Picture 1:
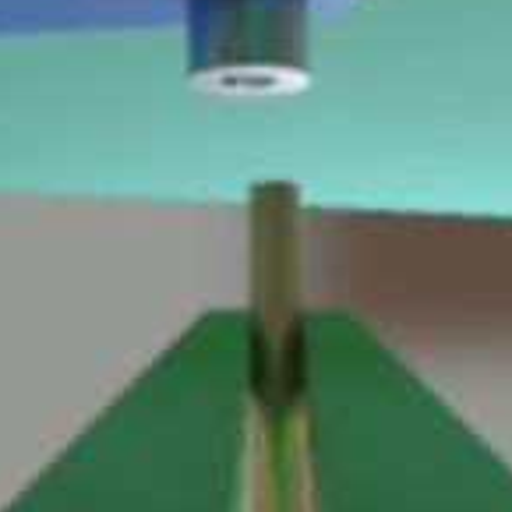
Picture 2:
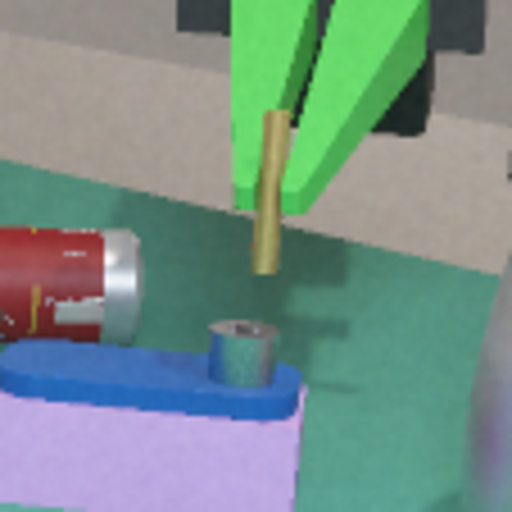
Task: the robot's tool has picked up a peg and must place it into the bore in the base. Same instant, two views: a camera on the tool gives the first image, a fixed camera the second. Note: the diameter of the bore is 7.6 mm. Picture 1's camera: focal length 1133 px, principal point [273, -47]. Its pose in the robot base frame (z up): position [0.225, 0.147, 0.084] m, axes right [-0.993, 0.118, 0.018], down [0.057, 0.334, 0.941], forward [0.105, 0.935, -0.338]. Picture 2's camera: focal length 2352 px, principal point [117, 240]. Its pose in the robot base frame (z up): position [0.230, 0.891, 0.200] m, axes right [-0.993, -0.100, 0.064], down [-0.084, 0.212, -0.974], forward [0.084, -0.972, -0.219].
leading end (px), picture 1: [273, 185]
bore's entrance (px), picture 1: [248, 81]
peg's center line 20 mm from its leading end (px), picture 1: [276, 341]
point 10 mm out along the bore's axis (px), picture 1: [248, 152]
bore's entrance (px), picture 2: [244, 329]
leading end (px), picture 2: [263, 272]
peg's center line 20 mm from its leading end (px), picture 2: [270, 194]
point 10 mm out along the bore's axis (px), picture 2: [247, 291]
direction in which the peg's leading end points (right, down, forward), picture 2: [-0.08, 0.99, 0.15]
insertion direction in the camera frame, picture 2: [-0.06, 0.97, 0.22]
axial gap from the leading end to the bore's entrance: 15 mm
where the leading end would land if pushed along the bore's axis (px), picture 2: [259, 328]
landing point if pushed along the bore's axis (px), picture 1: [271, 77]
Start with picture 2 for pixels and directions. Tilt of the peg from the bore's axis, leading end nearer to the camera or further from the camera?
nearer
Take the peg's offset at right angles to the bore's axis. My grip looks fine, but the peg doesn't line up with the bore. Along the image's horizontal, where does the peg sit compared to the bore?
To the right of it.
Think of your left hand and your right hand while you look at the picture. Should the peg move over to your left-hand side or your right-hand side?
It should move over to the left-hand side.
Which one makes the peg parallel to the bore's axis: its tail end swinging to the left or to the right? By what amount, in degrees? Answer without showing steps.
left, 1°
